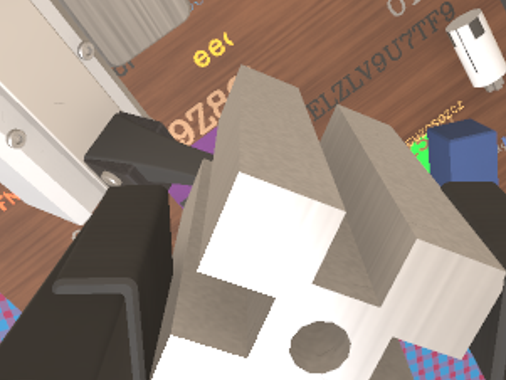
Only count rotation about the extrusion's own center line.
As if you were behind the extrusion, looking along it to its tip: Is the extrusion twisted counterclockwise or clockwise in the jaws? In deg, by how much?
22.6° clockwise
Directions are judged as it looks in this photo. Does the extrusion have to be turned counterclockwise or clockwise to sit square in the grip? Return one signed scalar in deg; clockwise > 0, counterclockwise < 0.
-22.6
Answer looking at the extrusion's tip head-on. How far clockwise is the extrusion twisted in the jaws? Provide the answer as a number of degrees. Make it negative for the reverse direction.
-22.6
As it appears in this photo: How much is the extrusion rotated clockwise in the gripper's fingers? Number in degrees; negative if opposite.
22.6
